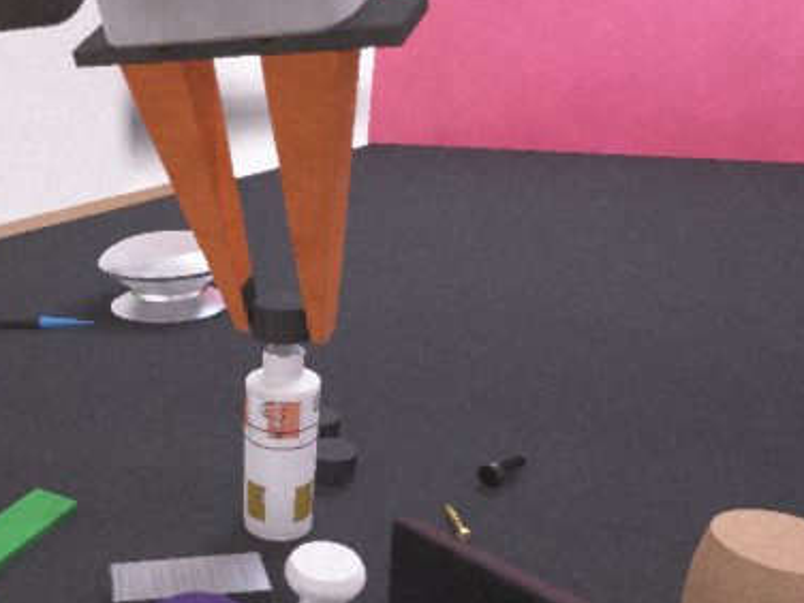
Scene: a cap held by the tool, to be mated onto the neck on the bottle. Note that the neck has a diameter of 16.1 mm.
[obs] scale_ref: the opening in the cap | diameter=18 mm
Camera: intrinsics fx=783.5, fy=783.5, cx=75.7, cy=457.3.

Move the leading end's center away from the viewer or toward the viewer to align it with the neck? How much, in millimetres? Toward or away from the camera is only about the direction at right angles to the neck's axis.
Hard to tell from this view: probably between 3 mm toward and 7 mm away. I'd look again from closer, or from another side.
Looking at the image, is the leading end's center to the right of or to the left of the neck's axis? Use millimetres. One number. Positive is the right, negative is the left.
0
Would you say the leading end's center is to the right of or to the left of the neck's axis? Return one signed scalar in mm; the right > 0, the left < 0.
0
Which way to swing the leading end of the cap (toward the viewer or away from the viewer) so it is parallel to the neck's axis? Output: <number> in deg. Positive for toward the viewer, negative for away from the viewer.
-1
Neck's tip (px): (283, 349)
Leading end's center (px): (283, 335)
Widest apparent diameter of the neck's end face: 41 px
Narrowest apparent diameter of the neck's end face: 15 px
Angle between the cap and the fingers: 23 deg
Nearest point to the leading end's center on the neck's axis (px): (284, 335)
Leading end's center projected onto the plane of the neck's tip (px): (283, 349)
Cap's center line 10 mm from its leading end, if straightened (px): (284, 311)
